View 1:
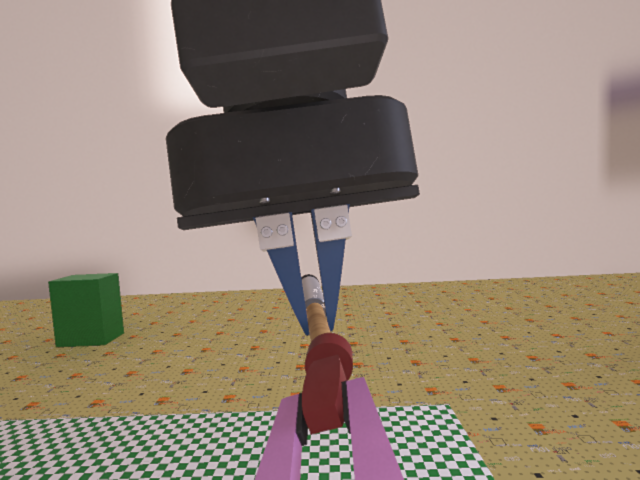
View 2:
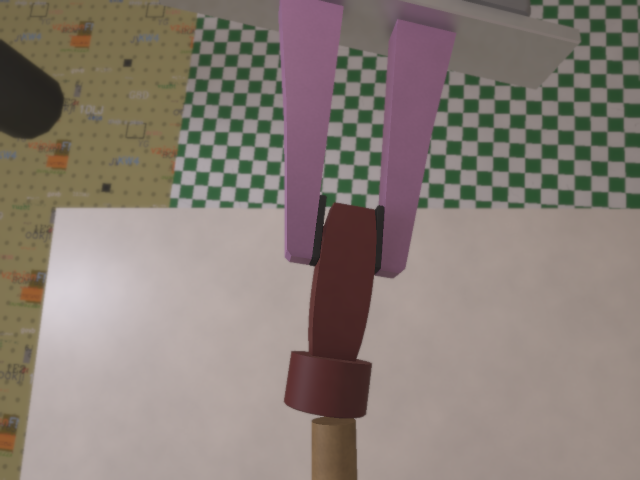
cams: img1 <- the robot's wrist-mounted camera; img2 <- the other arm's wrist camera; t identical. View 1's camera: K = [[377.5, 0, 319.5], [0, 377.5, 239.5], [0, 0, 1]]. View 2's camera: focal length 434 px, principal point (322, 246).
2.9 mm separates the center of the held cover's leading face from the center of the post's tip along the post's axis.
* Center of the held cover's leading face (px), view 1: (329, 354)
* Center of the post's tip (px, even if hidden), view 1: (325, 355)
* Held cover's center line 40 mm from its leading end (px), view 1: (323, 408)
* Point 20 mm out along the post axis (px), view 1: (330, 378)
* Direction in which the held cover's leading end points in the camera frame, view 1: [0.07, -0.11, 0.99]
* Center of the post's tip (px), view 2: (333, 420)
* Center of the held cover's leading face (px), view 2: (324, 408)
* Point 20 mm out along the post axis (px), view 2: (332, 329)
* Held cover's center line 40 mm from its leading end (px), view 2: (348, 233)
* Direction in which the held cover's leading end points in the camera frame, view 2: [-0.14, 0.98, -0.17]
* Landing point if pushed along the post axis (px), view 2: (324, 422)
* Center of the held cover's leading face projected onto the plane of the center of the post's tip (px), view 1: (329, 351)
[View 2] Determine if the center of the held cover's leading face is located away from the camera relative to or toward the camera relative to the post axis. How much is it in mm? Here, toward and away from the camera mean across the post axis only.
Toward, 1.5 mm
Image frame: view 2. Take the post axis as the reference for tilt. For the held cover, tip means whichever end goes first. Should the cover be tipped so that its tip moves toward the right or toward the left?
Its tip should move toward the right.
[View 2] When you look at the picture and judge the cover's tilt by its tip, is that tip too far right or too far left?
The tip is too far left.
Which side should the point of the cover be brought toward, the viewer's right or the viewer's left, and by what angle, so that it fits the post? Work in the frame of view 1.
The viewer's left, 8.7°
